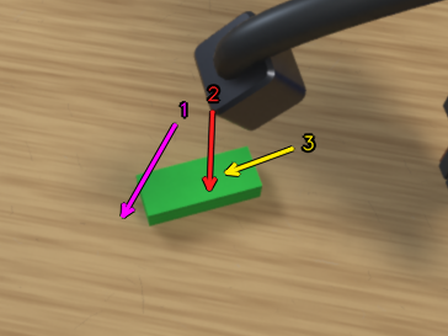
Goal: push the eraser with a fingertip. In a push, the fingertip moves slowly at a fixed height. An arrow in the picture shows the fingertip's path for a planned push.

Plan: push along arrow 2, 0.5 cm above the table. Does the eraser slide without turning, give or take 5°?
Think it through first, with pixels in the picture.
The push goes from (212, 111) to (209, 188).
In the picture, it goes mostly down.
The center of mass is at (198, 186).
The push's line passes right of the center of mass.
Pushing down, right of the center of mass, turns it clockwise.
Answer: No
